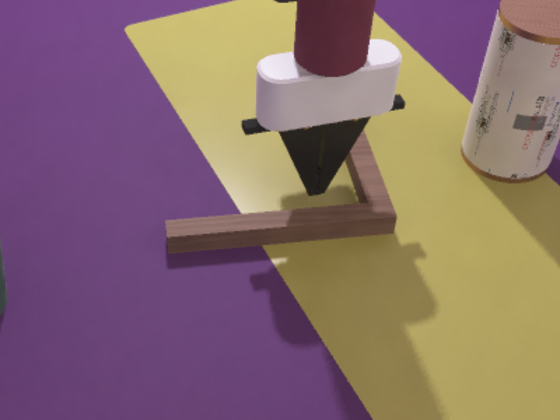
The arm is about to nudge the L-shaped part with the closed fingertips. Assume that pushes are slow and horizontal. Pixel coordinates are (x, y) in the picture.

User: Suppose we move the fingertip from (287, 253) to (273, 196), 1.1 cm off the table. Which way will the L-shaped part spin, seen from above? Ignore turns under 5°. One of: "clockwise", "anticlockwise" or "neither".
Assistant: clockwise
